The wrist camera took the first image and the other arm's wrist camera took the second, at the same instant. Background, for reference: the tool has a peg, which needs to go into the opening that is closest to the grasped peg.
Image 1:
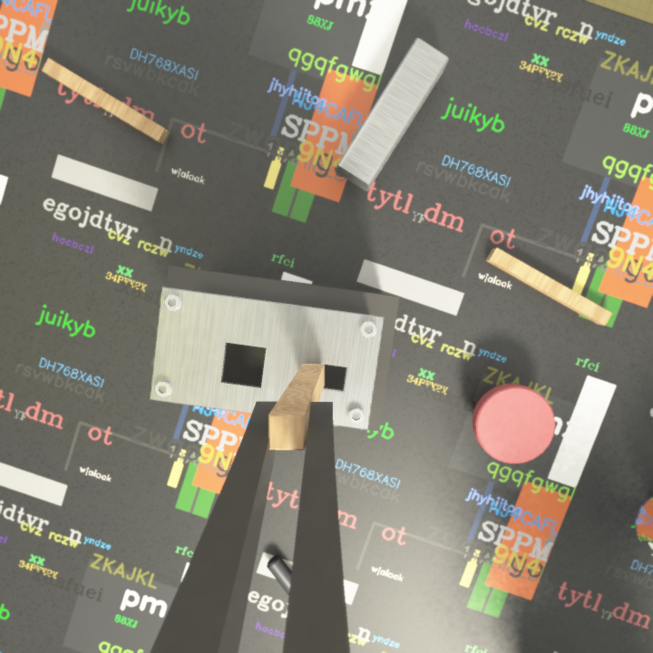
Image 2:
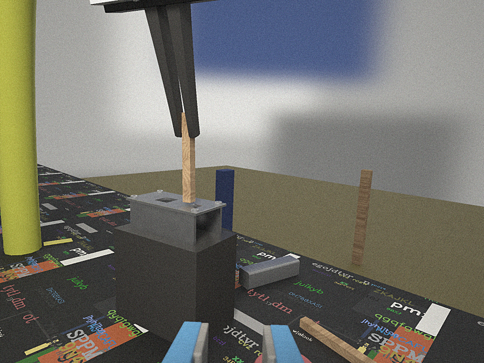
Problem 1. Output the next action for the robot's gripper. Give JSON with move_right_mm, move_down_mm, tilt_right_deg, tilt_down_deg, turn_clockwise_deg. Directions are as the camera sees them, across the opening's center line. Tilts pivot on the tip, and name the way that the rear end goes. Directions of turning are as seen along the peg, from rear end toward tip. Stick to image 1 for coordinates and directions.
{"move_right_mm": 7.7, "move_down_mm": 1.8, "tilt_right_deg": 2, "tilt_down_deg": 0, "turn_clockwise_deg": 8}
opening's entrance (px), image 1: (333, 377)
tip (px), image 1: (313, 374)
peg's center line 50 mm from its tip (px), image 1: (300, 402)
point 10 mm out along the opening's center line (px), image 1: (332, 382)
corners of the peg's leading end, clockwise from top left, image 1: (302, 363), (324, 363), (324, 385), (302, 384)
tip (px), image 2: (189, 201)
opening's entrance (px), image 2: (195, 205)
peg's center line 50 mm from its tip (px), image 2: (188, 148)
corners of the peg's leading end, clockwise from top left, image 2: (182, 202), (187, 200), (195, 201), (190, 203)
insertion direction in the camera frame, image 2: [-0.04, 0.98, 0.17]
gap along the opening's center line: 2.4 mm
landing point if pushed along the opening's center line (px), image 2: (189, 204)
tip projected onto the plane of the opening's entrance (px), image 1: (313, 373)

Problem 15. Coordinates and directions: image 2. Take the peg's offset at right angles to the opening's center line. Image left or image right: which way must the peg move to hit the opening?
Image right

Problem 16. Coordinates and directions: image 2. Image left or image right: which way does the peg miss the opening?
Image left
